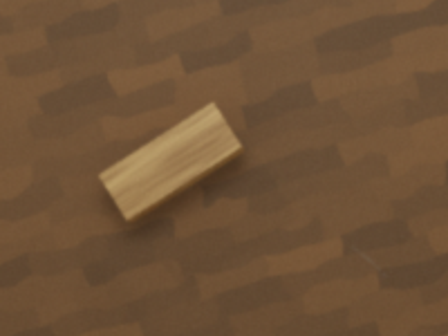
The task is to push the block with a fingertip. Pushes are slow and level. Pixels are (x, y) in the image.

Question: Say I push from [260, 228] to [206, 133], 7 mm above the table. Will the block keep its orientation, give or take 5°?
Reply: No
